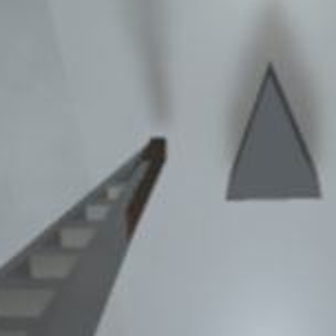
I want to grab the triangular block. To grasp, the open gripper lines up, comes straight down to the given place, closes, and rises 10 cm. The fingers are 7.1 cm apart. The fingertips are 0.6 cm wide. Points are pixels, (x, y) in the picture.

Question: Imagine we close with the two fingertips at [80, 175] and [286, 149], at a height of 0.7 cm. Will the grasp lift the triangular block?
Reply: No
